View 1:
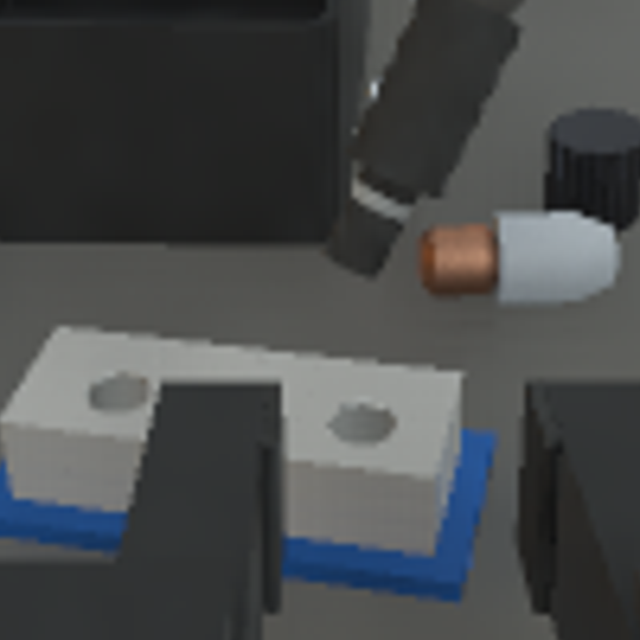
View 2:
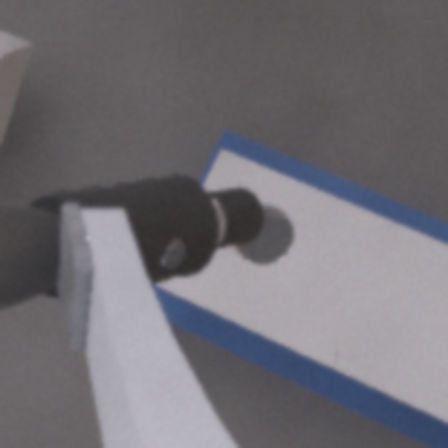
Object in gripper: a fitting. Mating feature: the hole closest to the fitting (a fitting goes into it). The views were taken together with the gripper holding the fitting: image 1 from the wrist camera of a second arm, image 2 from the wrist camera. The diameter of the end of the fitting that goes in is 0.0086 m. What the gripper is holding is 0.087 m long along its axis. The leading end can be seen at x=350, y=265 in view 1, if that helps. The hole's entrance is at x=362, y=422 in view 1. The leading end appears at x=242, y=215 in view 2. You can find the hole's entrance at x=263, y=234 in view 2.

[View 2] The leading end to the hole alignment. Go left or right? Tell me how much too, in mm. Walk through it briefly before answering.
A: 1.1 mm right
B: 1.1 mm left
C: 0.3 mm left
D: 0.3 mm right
Leading end at x=242, y=215, hole at x=263, y=234
Gap along the axis ≈ 27.9 mm
Pushed straight in, it lands at x=270, y=240
Its miss has a component of 6.8 px right
Scale that way ≈ 6.07 px/mm
Offset = 6.8 / 6.07 = 1.1 mm
Answer: B

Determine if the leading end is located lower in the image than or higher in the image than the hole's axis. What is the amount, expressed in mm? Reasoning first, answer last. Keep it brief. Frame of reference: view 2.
Leading end at x=242, y=215, hole at x=263, y=234
Gap along the axis ≈ 27.9 mm
Pushed straight in, it lands at x=270, y=240
Its miss has a component of 5.6 px down in the image
Scale that way ≈ 5.92 px/mm
Offset = 5.6 / 5.92 = 0.9 mm
Answer: 0.9 mm lower

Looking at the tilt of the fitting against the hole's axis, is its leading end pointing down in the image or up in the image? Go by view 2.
up

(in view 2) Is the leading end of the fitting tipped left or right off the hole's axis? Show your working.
Leading end at x=242, y=215
30 mm back along its center line: x=100, y=239
If it were straight, that would be at x=204, y=181
The difference has a component of 112.6 px left
At about 7.37 px/mm, that's 112.6 / 7.37 = 15.3 mm
Its rear end leans asin(15.3 / 30) = 31° that way, so its leading end points right
Answer: right

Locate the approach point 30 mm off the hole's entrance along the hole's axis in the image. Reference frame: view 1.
x=360, y=254

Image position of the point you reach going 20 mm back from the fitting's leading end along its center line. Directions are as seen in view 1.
x=412, y=135

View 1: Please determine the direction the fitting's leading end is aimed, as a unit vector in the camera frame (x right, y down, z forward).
[-0.42, 0.87, 0.27]

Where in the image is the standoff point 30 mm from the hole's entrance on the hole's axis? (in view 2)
x=232, y=207

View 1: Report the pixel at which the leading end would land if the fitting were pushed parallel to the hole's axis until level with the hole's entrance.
x=353, y=420
